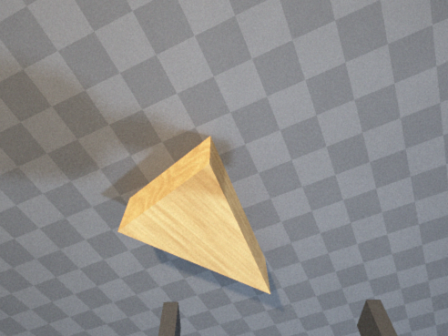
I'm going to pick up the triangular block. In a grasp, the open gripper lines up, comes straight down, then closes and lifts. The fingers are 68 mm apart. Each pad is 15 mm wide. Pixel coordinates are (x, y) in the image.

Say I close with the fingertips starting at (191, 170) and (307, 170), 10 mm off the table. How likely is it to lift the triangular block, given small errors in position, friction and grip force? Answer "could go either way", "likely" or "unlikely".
unlikely
